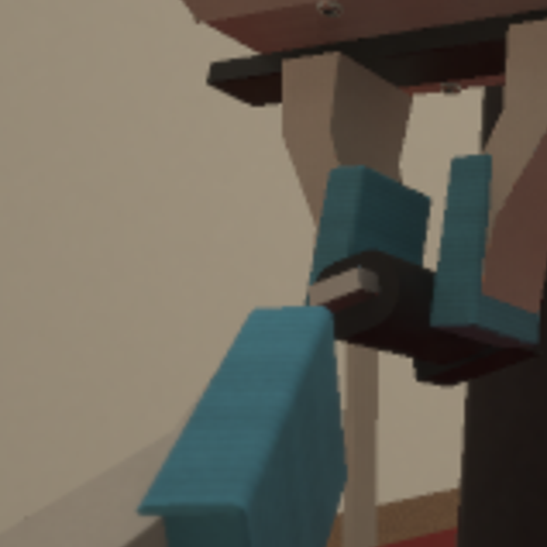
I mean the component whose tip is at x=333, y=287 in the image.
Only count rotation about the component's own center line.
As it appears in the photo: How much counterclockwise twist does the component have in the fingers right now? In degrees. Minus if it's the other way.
+19
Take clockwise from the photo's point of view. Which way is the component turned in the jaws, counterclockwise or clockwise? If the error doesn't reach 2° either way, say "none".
counterclockwise
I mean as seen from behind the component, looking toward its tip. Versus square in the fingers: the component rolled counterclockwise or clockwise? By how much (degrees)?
19° clockwise
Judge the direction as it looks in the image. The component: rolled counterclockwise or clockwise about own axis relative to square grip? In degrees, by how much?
19° counterclockwise
